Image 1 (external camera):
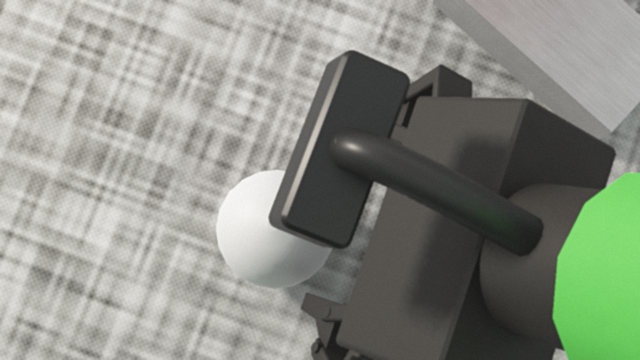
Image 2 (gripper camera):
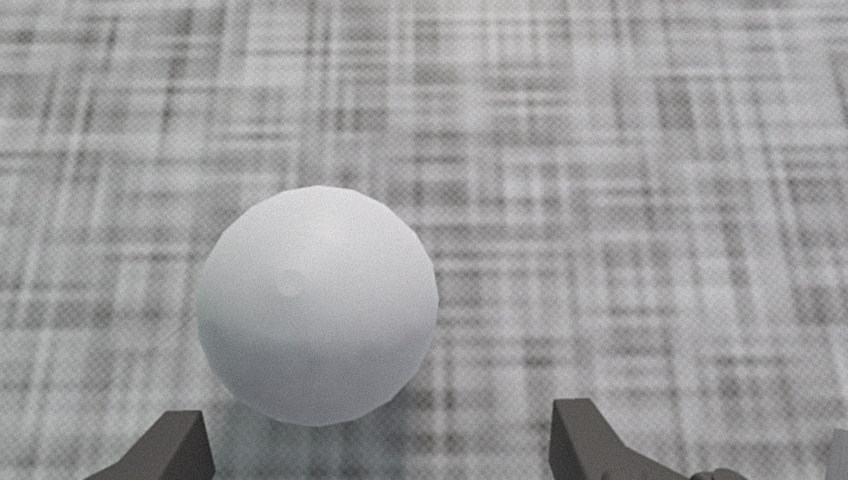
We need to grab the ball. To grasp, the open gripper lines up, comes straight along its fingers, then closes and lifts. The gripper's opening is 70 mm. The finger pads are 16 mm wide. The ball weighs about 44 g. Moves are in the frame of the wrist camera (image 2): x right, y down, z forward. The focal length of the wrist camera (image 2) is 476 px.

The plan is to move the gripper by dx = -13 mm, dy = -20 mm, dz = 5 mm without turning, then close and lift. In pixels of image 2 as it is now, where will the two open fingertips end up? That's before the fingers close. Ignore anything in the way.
(158, 340) and (484, 330)

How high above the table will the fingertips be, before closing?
29 mm

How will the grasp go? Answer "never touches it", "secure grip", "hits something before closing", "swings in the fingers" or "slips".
secure grip
